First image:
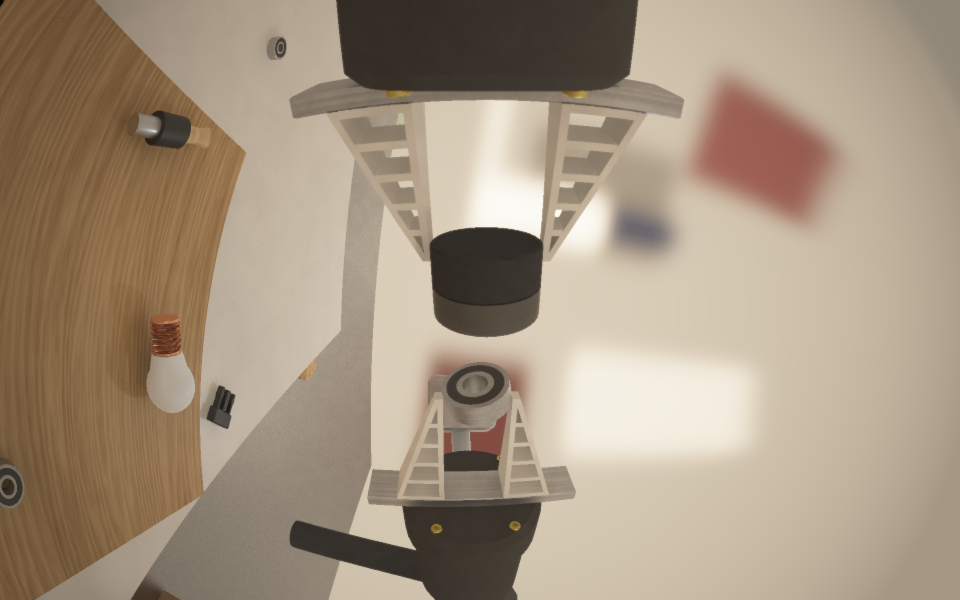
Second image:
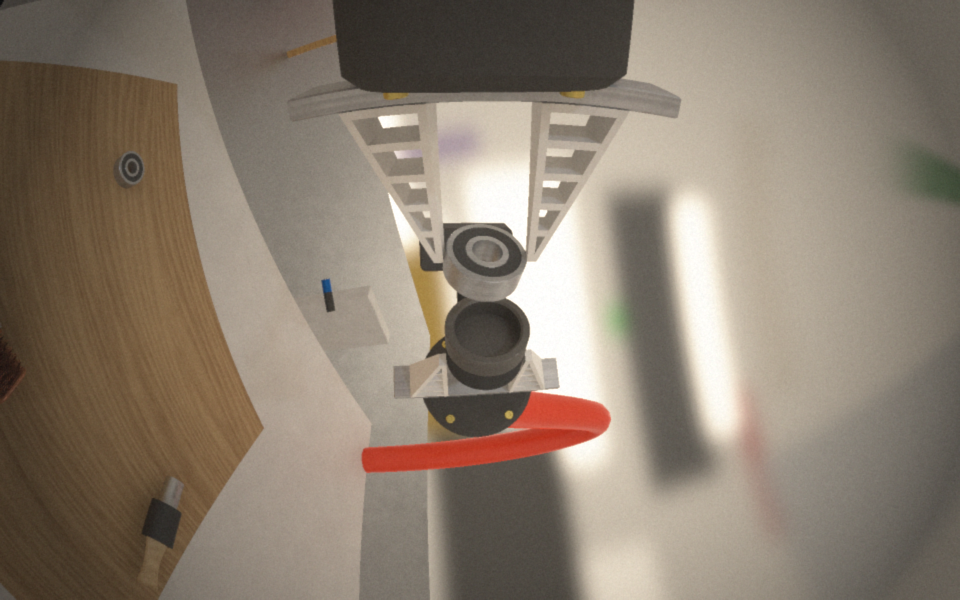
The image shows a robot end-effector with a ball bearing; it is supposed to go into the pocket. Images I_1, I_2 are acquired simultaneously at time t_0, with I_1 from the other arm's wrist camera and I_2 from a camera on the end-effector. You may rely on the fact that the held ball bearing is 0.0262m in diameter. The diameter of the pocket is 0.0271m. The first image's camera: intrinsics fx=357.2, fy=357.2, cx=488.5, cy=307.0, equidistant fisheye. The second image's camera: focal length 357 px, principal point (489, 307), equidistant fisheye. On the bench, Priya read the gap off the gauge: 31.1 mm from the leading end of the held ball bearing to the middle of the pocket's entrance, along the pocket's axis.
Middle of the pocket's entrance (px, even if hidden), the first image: (486, 310)
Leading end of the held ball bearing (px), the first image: (475, 383)
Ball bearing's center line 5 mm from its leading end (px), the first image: (477, 393)
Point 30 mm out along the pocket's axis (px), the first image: (486, 380)
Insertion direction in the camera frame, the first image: [0.00, -0.89, -0.46]
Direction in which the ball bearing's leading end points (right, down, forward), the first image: [-0.13, -0.86, -0.49]
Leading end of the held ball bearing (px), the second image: (481, 270)
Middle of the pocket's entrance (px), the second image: (487, 325)
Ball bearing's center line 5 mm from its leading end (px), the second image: (484, 260)
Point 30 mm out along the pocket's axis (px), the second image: (494, 273)
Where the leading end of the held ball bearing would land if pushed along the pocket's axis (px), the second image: (477, 325)
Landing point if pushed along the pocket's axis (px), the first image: (473, 310)
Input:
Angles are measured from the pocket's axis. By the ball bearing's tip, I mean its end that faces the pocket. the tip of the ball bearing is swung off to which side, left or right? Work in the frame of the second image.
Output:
left
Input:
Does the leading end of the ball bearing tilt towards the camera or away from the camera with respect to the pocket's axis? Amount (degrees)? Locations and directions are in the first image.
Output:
2° towards
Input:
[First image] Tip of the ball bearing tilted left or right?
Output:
Left
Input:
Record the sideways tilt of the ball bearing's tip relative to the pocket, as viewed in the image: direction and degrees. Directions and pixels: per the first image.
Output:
Left, 8°
